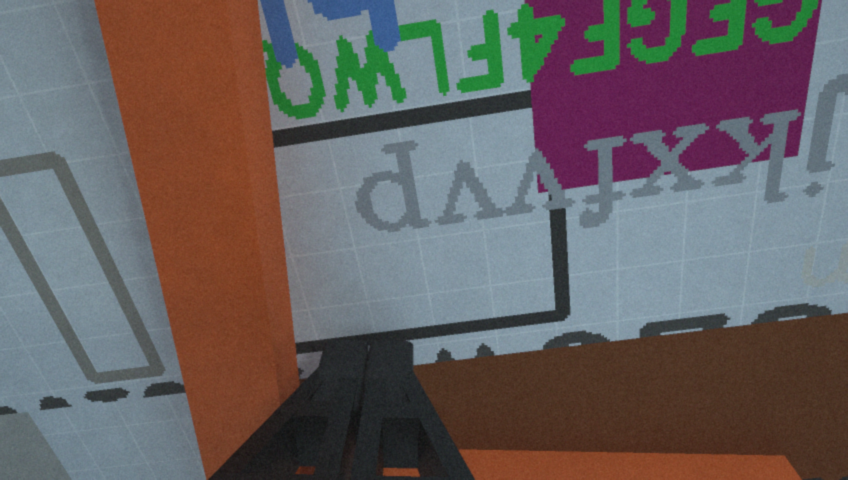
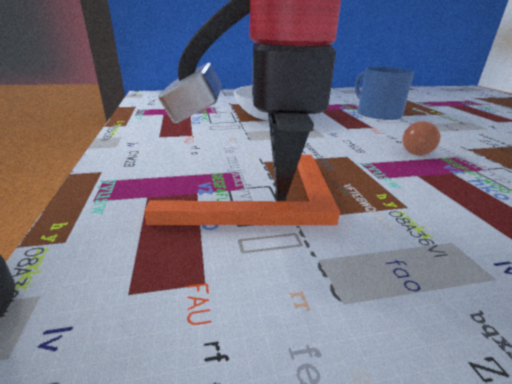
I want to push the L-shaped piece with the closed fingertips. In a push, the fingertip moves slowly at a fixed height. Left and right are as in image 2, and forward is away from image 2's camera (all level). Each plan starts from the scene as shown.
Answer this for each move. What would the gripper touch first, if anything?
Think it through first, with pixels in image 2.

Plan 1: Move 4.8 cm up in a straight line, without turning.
Path of the gripper's tip: (280, 200) to (283, 153)
Height above the table: 0.5 cm to 5.4 cm
Nothing is in the way.
Answer: Nothing

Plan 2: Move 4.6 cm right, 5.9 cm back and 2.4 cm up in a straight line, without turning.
Path of the gripper's tip: (280, 200) to (348, 215)
Height above the table: 0.5 cm to 2.9 cm
After 0.9 cm, a finger hits the L-shaped piece at (292, 201).
Answer: The L-shaped piece

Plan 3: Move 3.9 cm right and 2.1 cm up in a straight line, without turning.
Path of the gripper's tip: (280, 200) to (323, 182)
Height above the table: 0.5 cm to 2.6 cm
Nothing is in the way.
Answer: Nothing

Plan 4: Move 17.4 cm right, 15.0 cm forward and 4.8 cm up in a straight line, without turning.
Path of the gripper's tip: (280, 200) to (406, 113)
Height above the table: 0.5 cm to 5.3 cm
After 3.4 cm, a finger hits the L-shaped piece at (308, 181).
Answer: The L-shaped piece

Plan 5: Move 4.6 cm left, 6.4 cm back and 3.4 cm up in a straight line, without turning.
Path of the gripper's tip: (280, 200) to (225, 203)
Height above the table: 0.5 cm to 3.9 cm
After 0.9 cm, a finger hits the L-shaped piece at (281, 201).
Answer: The L-shaped piece
